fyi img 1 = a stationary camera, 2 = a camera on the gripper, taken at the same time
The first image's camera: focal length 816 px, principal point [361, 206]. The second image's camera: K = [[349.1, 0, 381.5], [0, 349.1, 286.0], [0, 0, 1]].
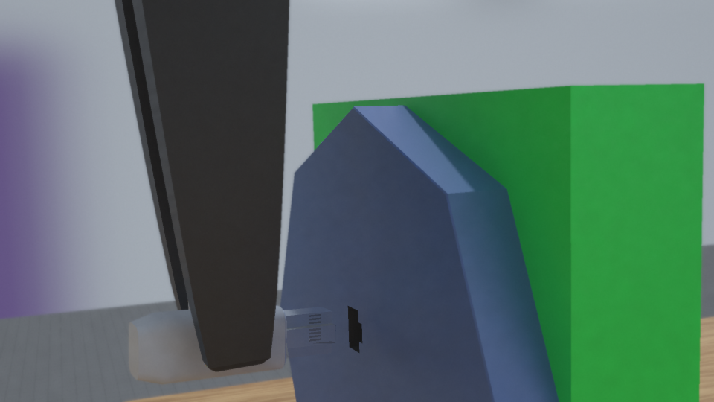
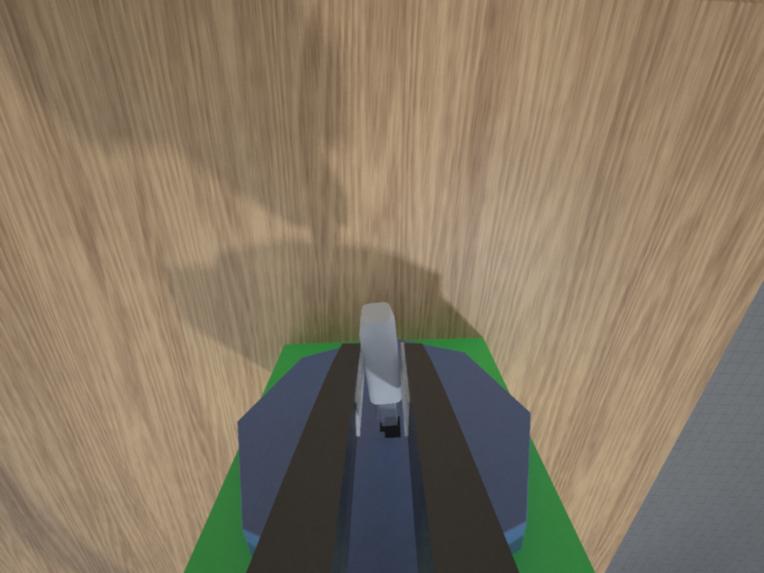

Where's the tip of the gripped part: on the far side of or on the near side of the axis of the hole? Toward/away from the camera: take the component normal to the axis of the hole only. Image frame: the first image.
near side
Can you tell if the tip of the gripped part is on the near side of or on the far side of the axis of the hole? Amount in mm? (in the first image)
near side, 1.5 mm
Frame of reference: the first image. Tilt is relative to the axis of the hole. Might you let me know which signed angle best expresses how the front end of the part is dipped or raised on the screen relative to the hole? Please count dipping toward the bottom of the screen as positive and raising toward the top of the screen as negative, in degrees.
+2°
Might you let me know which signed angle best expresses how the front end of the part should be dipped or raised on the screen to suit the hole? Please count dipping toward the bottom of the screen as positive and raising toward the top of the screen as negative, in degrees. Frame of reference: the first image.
-2°
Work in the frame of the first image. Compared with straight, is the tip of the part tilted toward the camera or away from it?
The tip is tilted 4° away from the camera.
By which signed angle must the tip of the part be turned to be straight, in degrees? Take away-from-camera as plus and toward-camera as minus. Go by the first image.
-4°
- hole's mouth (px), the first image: [353, 329]
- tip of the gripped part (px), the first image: [327, 329]
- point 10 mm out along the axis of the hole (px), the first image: [320, 334]
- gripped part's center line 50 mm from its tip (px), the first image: [146, 349]
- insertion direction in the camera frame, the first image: [0.91, -0.07, 0.41]
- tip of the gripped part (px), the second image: [389, 415]
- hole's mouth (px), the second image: [392, 426]
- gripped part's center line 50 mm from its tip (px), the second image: [376, 319]
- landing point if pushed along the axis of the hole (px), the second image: [390, 429]
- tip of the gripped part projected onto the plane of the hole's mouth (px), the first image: [355, 325]
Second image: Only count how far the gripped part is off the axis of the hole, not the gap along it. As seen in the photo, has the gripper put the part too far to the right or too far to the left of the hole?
It has put it too far to the left.
